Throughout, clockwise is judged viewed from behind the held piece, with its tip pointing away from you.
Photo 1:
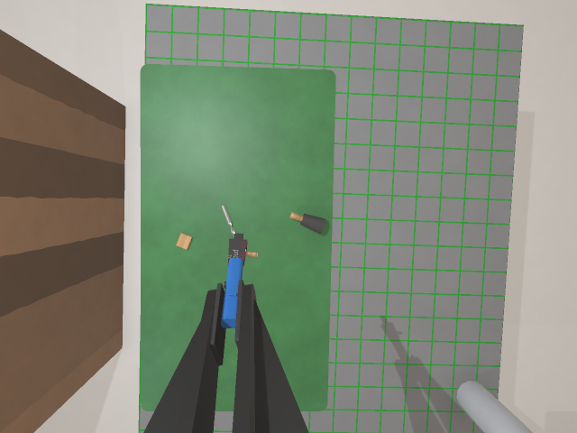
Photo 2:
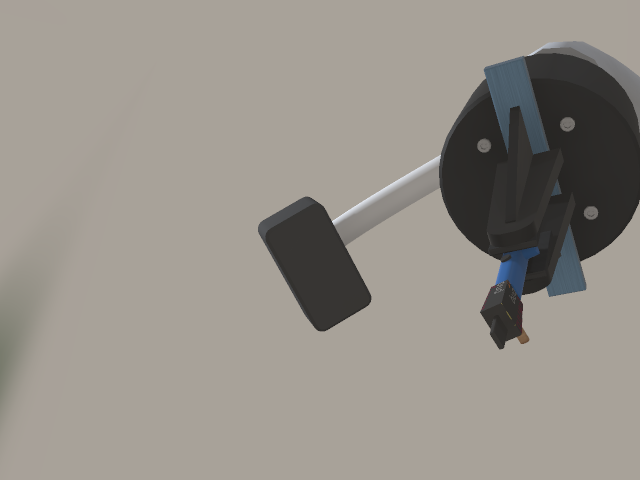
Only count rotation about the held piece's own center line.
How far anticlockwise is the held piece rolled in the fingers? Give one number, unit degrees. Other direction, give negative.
-14
